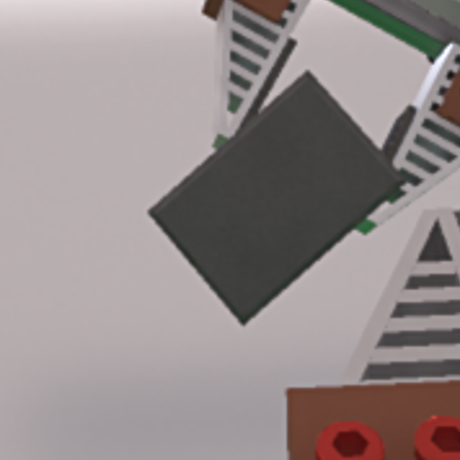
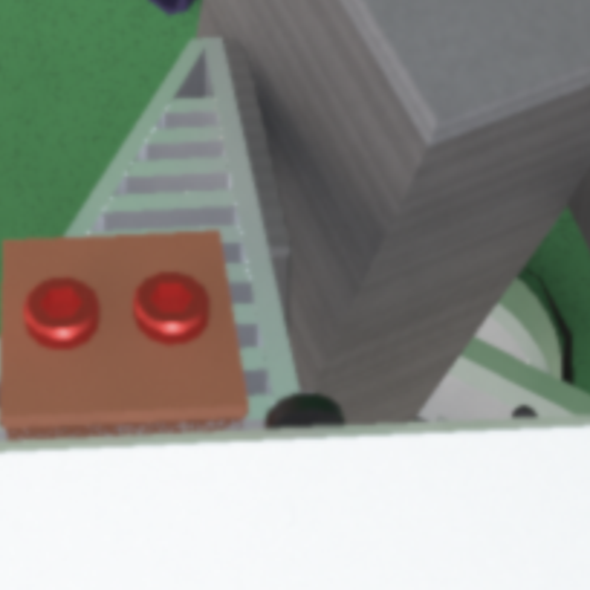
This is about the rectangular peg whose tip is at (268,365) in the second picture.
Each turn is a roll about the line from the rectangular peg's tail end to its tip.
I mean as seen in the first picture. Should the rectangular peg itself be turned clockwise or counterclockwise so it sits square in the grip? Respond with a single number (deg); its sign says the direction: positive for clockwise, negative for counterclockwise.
-19
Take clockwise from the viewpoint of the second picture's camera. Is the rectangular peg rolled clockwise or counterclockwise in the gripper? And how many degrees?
Counterclockwise, 19°
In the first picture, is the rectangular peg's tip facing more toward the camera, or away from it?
Toward
